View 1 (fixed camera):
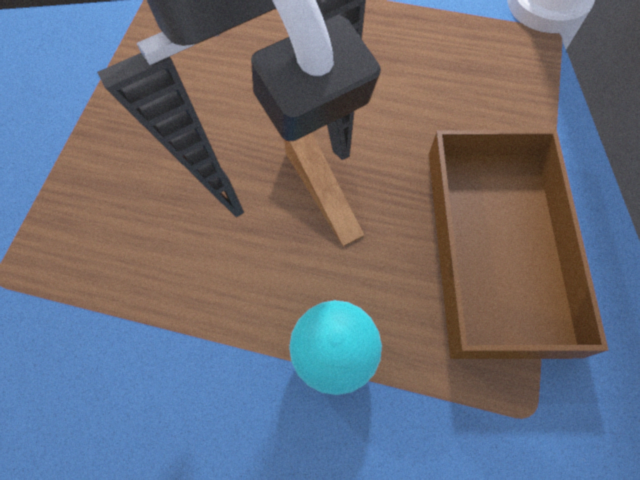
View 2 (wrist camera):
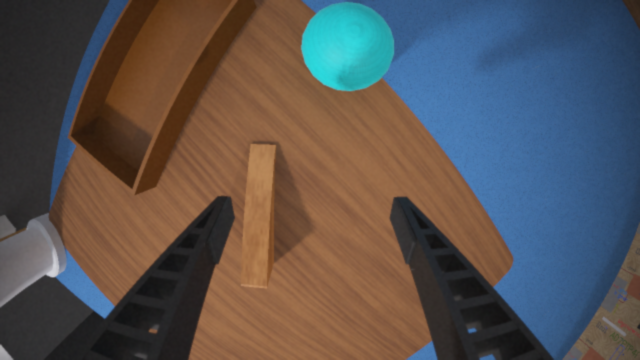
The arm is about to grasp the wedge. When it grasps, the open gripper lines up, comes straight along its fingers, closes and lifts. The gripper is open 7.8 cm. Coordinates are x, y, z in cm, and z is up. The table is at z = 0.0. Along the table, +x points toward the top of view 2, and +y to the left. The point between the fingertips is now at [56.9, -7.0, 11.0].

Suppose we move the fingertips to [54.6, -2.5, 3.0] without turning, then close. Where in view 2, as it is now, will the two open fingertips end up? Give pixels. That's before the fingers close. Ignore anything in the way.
[211, 207] and [305, 209]

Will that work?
No.
